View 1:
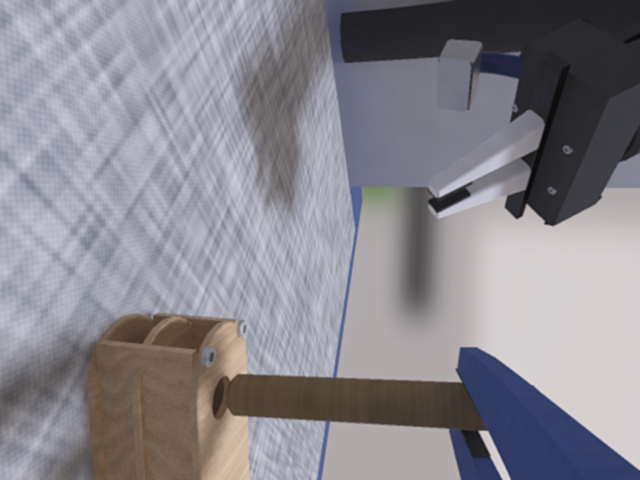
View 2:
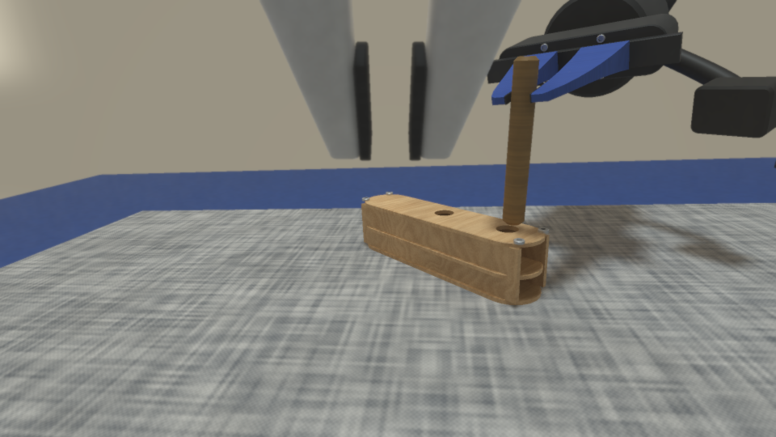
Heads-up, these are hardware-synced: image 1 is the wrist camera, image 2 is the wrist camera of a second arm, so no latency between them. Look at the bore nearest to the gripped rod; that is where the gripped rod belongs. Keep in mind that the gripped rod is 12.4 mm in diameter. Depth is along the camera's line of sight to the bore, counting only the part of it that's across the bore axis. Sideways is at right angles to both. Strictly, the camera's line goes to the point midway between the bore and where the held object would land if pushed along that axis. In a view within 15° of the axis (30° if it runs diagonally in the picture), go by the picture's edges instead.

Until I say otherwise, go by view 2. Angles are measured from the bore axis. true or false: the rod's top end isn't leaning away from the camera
true
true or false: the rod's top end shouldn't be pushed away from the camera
false
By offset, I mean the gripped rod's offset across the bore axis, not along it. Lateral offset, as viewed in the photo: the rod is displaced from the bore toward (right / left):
Right
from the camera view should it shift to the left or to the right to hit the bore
to the left
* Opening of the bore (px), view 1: (222, 397)
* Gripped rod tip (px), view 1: (231, 394)
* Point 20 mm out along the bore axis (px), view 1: (281, 405)
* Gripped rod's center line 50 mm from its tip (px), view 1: (392, 402)
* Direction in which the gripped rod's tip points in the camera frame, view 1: [-0.98, 0.03, 0.20]
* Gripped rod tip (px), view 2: (512, 222)
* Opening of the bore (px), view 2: (507, 228)
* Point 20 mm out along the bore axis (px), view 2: (508, 195)
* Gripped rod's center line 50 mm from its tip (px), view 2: (520, 136)
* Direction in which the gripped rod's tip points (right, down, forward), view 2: [0.03, 0.93, 0.37]
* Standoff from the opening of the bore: 4.0 mm
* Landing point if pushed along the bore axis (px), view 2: (512, 229)
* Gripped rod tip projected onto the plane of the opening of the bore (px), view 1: (219, 392)
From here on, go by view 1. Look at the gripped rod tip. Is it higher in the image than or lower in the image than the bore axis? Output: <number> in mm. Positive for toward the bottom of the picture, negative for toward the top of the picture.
-1.3
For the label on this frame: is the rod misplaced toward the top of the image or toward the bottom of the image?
Top
